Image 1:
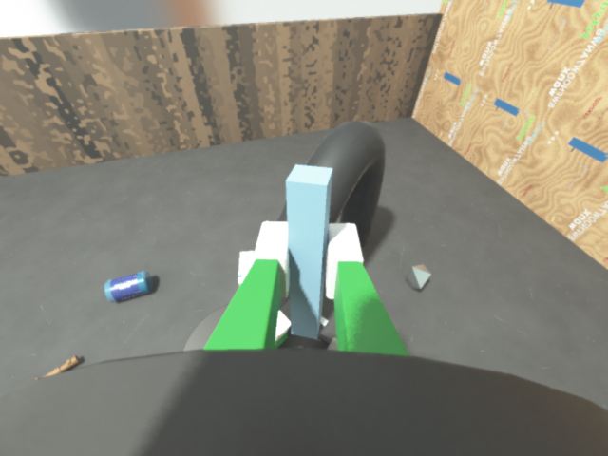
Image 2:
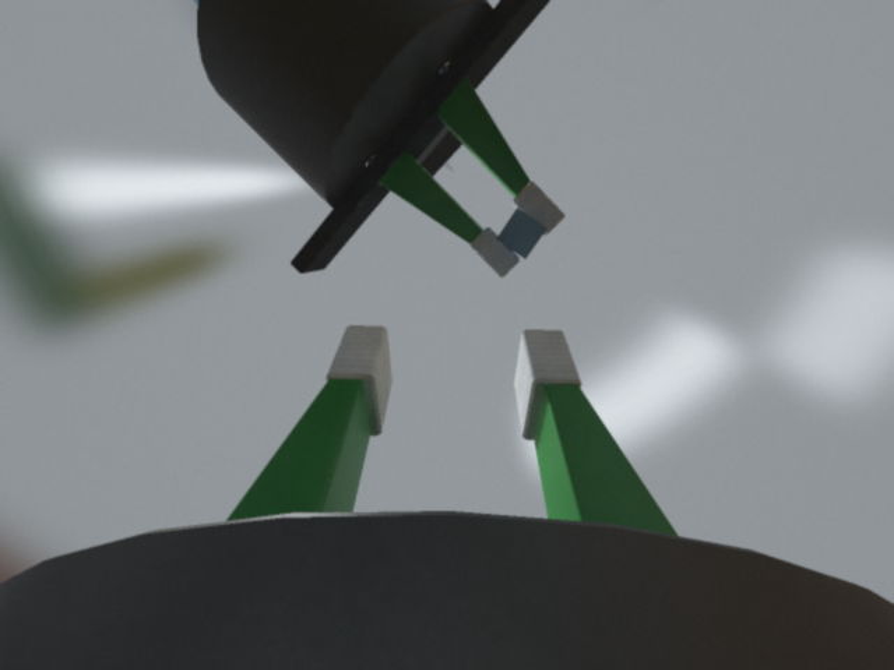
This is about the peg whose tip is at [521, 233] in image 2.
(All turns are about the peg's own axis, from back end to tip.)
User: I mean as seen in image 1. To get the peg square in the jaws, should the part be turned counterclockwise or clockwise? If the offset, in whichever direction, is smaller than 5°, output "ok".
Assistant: Counterclockwise
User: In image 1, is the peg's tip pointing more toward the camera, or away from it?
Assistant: Away
